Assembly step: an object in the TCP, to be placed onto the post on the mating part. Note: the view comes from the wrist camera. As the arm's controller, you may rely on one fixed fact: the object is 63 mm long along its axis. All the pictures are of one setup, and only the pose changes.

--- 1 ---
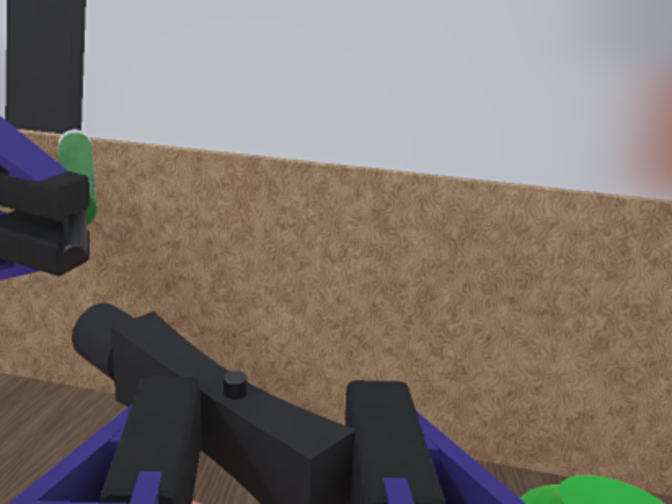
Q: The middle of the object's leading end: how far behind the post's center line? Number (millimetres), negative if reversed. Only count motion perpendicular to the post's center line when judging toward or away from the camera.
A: +4.8
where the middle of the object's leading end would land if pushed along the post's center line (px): [93, 273]

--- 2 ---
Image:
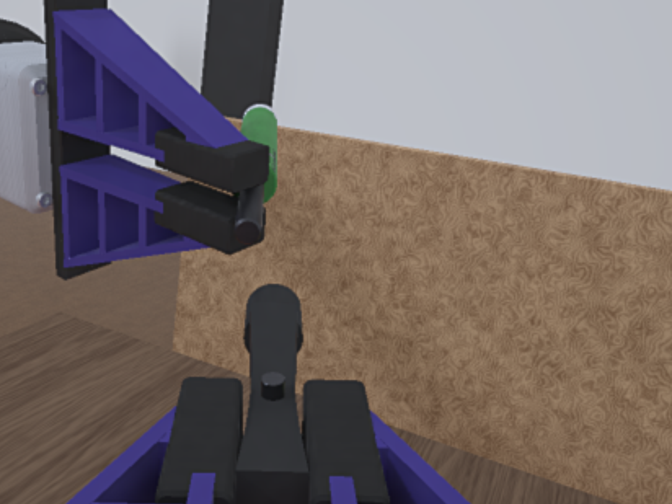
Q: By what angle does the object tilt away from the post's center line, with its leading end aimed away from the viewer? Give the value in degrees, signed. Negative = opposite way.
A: 0
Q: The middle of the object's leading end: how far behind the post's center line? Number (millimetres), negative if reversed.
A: +17.2
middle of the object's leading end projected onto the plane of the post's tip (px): [273, 307]

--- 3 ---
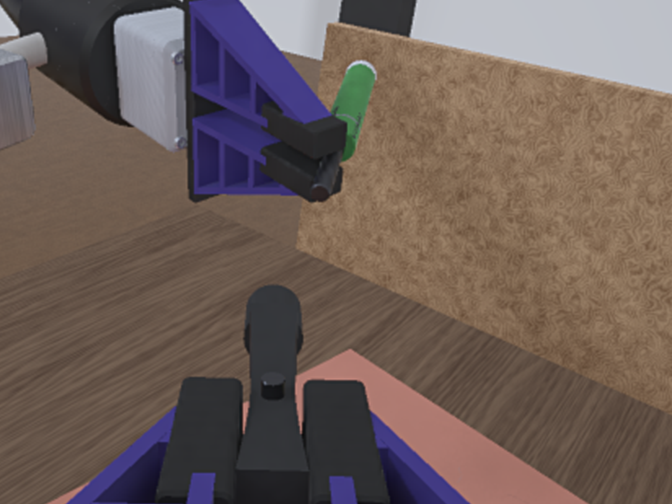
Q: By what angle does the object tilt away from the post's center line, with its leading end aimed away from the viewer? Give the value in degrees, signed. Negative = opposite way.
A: +13
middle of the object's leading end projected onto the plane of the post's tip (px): [315, 192]
